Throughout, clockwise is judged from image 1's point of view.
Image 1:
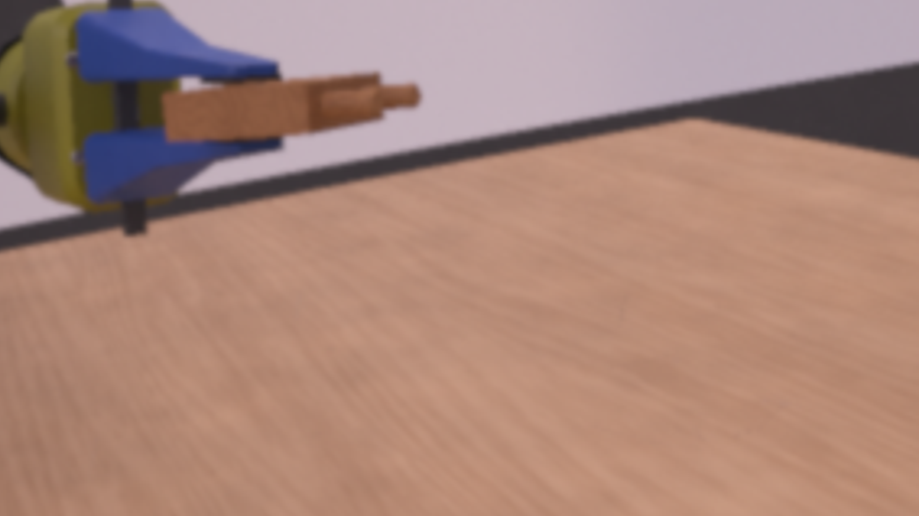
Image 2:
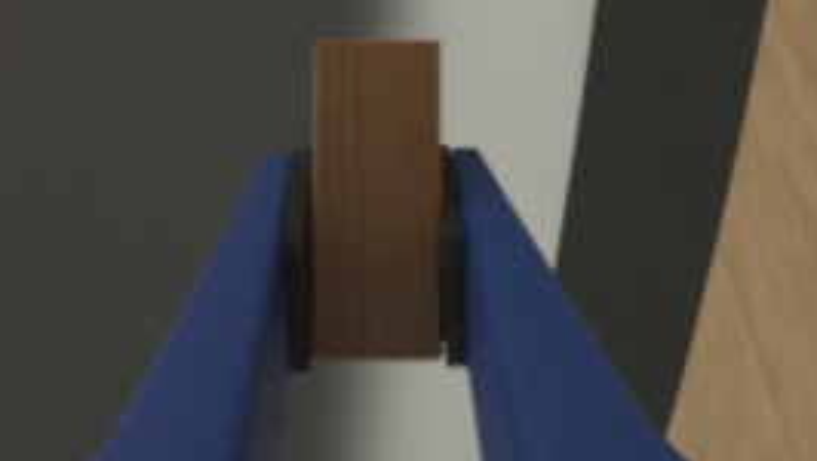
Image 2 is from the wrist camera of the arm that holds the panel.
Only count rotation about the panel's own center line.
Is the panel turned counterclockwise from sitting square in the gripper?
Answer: yes
